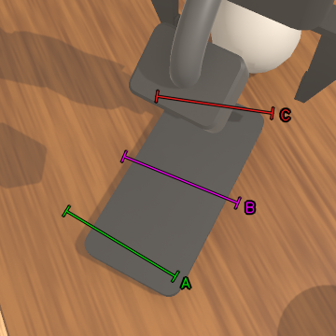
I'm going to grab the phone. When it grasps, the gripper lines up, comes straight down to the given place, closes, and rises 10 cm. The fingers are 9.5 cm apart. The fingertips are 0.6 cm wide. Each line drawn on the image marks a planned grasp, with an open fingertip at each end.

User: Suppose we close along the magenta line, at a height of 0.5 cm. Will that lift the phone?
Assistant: Yes.
